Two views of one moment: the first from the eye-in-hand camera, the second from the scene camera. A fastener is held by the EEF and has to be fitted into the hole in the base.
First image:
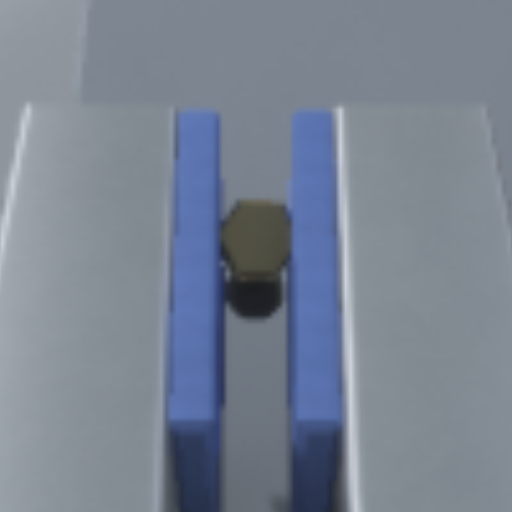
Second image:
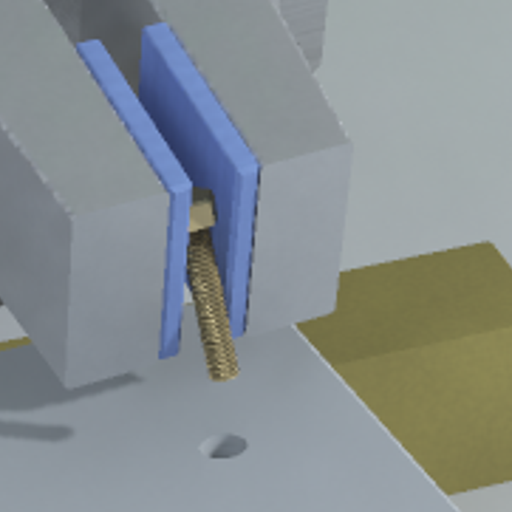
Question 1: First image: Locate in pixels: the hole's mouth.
(254, 291)
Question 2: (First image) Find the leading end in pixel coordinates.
(246, 262)
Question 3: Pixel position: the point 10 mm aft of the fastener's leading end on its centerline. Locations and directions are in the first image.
(252, 250)
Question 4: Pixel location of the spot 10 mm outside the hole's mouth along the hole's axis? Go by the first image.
(254, 263)
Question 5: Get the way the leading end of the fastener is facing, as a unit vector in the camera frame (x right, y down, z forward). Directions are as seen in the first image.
[-0.04, 0.29, 0.96]
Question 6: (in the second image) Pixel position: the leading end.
(224, 375)
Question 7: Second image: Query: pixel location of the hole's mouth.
(223, 446)
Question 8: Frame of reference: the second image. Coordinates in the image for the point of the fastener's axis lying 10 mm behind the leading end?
(204, 279)
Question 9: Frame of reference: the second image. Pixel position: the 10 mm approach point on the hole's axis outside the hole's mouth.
(214, 356)
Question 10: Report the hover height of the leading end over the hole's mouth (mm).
8.0
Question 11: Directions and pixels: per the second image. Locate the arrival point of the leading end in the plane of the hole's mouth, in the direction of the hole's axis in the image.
(231, 447)
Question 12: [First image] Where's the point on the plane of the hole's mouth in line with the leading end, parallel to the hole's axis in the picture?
(247, 284)
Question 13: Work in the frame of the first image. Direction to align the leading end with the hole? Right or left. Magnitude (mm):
0.5 mm right
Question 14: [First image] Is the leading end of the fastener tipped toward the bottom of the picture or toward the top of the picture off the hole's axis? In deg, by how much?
8 degrees up
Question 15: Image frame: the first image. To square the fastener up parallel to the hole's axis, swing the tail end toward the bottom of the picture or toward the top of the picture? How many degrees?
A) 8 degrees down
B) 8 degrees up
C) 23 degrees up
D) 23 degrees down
B
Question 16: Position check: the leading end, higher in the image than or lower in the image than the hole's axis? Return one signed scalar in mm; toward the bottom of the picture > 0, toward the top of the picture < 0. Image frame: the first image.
-0.6
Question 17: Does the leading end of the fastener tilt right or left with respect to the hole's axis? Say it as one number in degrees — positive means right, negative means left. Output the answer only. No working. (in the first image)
-3
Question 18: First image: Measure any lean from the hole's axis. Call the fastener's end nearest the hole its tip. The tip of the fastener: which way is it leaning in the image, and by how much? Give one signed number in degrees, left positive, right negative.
3°
